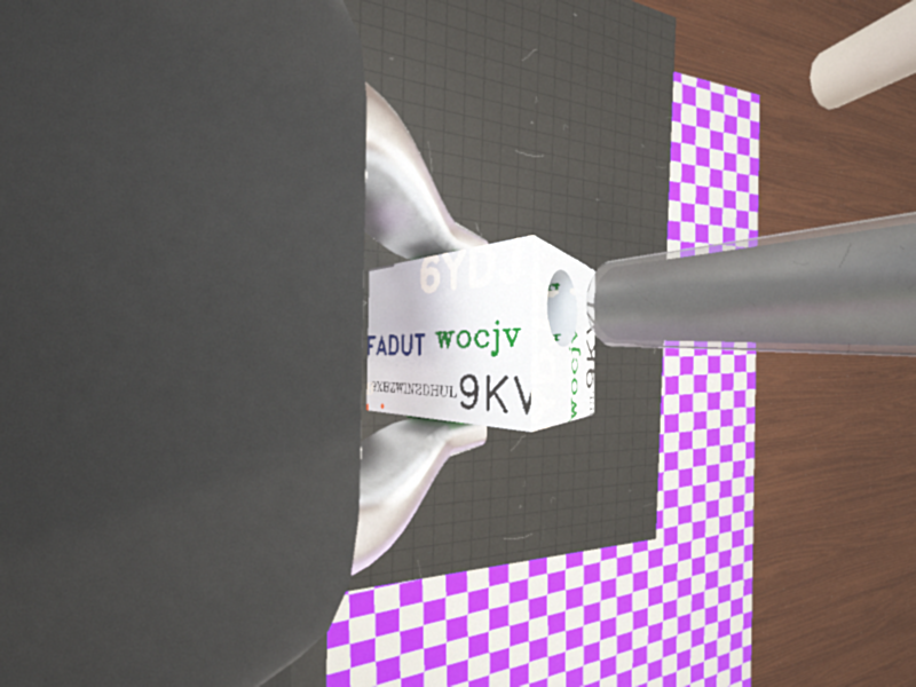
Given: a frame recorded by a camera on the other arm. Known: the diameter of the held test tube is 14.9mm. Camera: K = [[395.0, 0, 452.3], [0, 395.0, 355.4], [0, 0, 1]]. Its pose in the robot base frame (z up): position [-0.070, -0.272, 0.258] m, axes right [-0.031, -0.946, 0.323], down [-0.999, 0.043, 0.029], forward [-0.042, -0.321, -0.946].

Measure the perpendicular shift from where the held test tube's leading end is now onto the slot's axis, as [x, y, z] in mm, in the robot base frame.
[0.4, -6.8, -4.4]
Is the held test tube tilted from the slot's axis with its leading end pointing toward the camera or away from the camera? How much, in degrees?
Away, 17°
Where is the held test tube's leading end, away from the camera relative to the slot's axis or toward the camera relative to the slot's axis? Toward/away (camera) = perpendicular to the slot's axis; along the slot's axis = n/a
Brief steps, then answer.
Leading end at (609, 304), slot at (563, 308)
Gap along the axis ≈ 11.9 mm
Pushed straight in, it lands at (546, 308)
Its miss has a component of 16.3 px toward the camera
Scale that way ≈ 2.01 px/mm
Offset = 16.3 / 2.01 = 8.1 mm
So: Toward
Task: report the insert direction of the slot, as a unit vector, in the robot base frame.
[0.00, 0.55, -0.84]
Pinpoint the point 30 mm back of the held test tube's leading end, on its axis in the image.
(841, 289)
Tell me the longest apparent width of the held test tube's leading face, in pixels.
76 px
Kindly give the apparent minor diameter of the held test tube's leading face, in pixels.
44 px
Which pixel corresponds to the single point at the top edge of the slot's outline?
(561, 269)
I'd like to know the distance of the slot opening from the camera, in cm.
8.8 cm
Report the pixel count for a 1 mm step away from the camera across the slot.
1.9
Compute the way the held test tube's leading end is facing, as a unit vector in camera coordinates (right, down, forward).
[-0.58, -0.05, 0.82]
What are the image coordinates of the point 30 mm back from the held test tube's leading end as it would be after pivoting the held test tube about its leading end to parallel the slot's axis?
(845, 285)
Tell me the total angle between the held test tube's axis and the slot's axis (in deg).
17°
